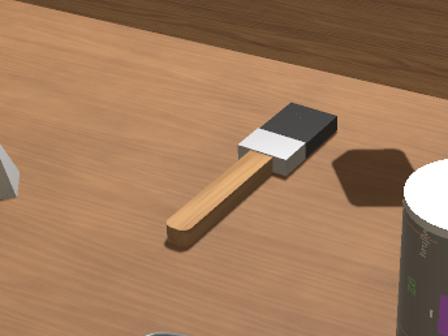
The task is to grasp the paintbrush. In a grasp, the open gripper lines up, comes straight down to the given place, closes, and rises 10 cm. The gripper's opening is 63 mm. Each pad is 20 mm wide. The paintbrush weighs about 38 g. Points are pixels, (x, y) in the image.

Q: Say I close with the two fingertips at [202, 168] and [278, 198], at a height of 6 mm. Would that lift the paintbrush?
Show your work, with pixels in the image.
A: Way in: clear.
The fingers overlap it by 6 mm from their tips.
Width at the pads: 19 mm
Once gripped, the pads press on it head-on.
Weight: about 38 g
Center of mass: [260, 161], 29 mm horizontally from the middle of where it's gripped
The pads can hold that.
Answer: Yes.
